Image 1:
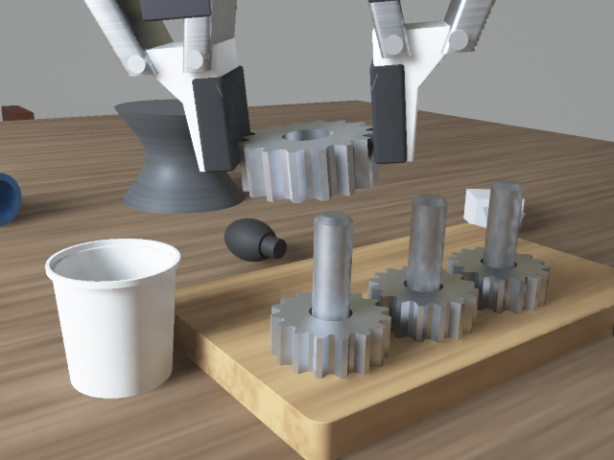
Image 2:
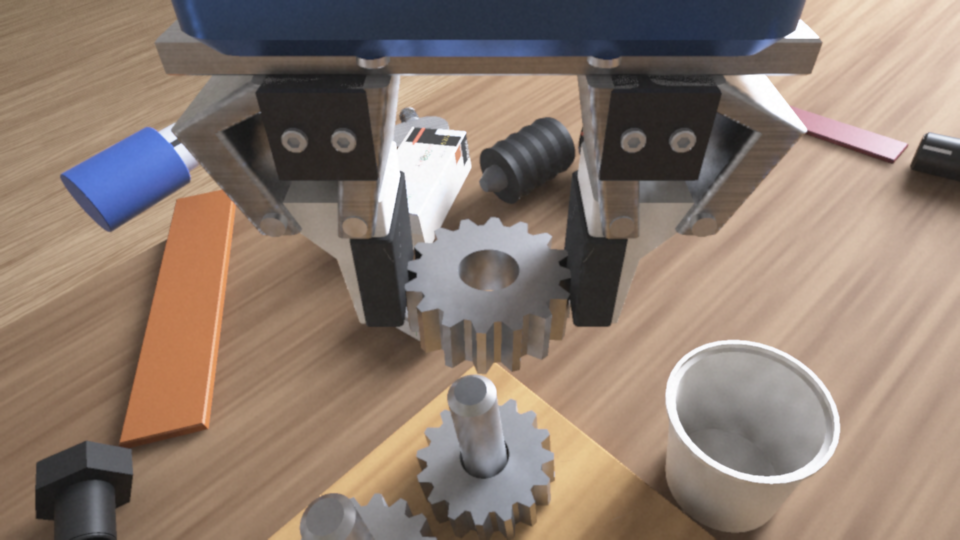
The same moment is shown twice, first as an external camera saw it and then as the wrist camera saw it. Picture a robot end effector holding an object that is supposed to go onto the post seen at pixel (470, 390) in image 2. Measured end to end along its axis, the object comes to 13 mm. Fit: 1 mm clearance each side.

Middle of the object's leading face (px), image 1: [311, 181]
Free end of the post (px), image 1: [334, 214]
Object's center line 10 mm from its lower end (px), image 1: [308, 146]
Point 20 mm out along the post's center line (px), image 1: [336, 149]
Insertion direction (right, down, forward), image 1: [-0.02, 0.95, 0.30]
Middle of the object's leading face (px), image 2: [488, 310]
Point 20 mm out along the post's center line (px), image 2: [459, 340]
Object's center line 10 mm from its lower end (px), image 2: [488, 280]
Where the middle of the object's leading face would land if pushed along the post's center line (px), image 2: [493, 343]
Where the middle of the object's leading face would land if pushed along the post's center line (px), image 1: [310, 226]

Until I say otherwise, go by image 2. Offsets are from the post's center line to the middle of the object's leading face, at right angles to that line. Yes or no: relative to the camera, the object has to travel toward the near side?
Yes

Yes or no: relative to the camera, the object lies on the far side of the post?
Yes

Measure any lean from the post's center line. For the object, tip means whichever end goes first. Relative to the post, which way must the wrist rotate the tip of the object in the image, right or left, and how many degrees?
Right, 6 degrees

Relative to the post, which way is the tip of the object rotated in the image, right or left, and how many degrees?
Left, 6 degrees

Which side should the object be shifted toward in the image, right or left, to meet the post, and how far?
Left, 7.8 mm

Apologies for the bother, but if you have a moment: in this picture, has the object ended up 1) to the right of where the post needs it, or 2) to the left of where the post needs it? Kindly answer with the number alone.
1

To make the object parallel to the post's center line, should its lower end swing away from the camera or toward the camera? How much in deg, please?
3° away

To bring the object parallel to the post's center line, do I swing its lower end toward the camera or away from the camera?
Away
